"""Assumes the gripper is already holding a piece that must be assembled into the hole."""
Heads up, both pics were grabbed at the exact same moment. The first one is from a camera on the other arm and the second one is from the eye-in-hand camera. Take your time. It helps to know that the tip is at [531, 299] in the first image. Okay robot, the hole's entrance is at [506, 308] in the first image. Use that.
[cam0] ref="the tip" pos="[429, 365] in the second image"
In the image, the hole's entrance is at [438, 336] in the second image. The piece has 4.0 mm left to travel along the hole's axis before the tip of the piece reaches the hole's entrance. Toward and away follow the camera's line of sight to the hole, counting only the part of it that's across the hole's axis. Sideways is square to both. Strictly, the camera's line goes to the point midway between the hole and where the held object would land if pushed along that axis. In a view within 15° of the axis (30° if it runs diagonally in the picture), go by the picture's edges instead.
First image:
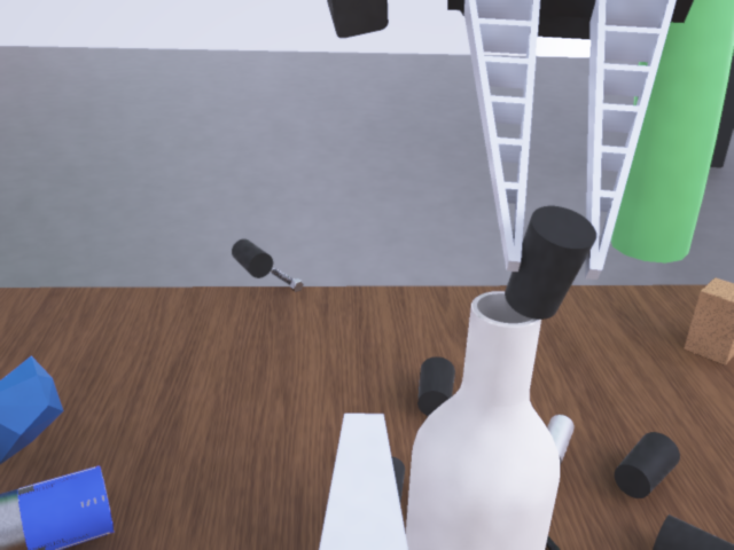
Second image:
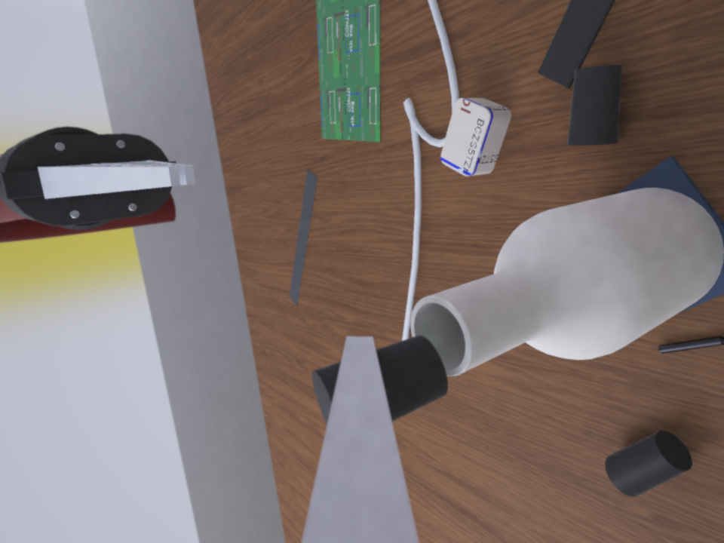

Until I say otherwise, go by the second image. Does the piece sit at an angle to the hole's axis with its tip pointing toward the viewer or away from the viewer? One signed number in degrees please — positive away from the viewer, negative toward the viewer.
-16

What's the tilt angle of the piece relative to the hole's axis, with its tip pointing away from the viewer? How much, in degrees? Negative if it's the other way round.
-16

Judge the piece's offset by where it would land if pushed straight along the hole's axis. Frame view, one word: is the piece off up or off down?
down

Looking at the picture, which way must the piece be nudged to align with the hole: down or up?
Up

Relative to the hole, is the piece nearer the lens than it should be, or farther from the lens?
Farther

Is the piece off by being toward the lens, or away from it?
Away from the lens, 5 mm.
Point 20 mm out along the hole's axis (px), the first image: [513, 260]
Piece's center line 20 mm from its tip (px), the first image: [549, 259]
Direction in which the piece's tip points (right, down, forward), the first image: [-0.16, 0.73, 0.67]
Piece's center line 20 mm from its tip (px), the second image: [372, 389]
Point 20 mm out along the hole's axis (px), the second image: [389, 356]
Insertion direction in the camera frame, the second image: [0.79, -0.21, 0.57]
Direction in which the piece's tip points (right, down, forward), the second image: [0.90, -0.29, 0.32]
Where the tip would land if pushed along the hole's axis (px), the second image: [438, 361]
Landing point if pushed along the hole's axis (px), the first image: [529, 309]
